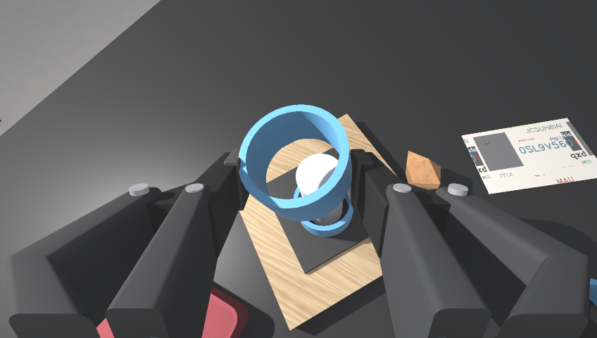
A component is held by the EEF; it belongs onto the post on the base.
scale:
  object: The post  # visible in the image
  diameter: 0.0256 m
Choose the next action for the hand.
Tilt the component's back end 6.5 deg to the right, pivoting on its leading end. Move the component 7.2 mm to the right and 7.9 mm away from the viewer. Then push it straight on.
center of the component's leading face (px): (304, 173)
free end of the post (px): (319, 175)
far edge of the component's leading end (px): (296, 134)
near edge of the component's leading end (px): (313, 220)
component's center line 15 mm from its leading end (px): (295, 159)
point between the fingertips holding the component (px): (298, 172)
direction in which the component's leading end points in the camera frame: [0.24, 0.39, 0.89]
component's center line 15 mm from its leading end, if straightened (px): (299, 157)
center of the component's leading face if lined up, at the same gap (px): (316, 154)
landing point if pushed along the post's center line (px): (309, 191)
